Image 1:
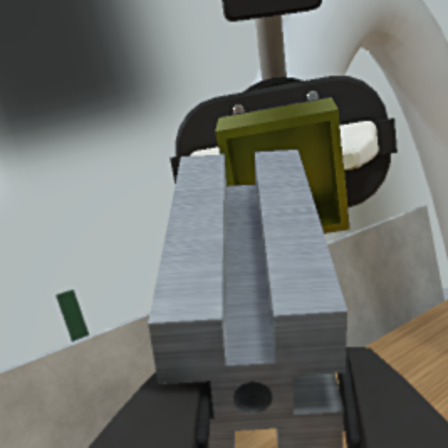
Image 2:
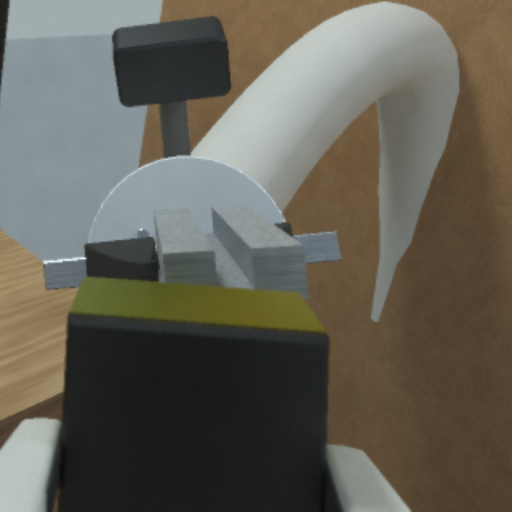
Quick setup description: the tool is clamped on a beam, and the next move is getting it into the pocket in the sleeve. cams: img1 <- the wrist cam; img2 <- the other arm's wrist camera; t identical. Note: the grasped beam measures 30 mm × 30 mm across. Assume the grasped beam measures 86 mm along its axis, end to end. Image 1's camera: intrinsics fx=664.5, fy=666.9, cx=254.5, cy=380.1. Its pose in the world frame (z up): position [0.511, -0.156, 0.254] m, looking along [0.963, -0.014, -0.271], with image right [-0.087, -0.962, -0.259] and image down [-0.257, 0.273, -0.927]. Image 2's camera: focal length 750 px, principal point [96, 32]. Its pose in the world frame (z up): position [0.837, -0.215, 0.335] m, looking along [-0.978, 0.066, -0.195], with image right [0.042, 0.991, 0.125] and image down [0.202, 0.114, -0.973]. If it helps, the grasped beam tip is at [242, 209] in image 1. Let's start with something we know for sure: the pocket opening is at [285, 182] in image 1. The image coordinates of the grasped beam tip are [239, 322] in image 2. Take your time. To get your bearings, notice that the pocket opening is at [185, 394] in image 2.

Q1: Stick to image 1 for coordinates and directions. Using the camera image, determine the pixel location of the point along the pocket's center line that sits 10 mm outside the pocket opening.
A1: [286, 191]
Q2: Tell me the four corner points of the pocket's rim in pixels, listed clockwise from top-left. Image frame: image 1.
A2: [225, 139], [330, 120], [340, 223], [244, 238]
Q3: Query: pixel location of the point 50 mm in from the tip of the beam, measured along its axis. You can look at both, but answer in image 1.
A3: [247, 295]
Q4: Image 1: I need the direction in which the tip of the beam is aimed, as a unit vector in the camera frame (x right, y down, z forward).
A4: [-0.03, -0.57, 0.82]
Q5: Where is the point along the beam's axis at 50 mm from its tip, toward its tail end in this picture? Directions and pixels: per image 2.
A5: [214, 276]
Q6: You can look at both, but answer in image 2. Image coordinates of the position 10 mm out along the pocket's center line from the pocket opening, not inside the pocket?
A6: [184, 372]
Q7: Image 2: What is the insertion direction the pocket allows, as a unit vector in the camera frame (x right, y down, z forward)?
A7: [-0.09, -0.07, -0.99]
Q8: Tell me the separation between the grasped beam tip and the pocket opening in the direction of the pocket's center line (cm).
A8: 3.18 cm
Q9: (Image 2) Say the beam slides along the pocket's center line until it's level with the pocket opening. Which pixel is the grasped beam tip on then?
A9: [258, 380]
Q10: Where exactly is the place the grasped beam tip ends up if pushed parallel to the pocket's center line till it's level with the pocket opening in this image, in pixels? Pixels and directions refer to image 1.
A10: [245, 178]
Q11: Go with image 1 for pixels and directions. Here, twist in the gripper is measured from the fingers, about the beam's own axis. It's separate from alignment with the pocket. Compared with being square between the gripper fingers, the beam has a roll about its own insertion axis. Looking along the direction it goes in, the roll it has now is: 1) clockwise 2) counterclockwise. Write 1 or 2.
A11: 2
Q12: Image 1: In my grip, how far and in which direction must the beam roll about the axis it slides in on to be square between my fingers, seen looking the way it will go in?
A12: 2.8° clockwise
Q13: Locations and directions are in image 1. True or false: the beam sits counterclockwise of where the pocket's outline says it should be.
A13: False.
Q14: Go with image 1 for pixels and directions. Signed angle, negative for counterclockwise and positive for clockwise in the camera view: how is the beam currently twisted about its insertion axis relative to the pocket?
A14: 6.8°
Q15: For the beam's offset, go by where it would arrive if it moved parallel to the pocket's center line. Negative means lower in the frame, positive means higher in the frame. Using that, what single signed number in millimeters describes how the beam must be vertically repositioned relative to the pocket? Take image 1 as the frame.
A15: -1.2 mm
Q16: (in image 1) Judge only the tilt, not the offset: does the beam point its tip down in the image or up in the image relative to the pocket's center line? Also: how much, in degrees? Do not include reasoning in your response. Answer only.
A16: Up, 2.8°
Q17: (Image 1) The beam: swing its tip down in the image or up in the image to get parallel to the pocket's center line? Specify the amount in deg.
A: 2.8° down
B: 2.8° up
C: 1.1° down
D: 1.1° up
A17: A
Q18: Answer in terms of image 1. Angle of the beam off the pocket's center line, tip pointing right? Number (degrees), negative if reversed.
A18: -2.3
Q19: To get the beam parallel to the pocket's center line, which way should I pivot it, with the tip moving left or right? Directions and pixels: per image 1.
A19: Right
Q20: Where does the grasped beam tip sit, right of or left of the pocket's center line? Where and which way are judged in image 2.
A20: Right
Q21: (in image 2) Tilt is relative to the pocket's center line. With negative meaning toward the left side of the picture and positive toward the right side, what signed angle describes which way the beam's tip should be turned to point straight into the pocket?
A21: -2.5°
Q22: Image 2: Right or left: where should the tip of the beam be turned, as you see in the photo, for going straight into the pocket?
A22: left
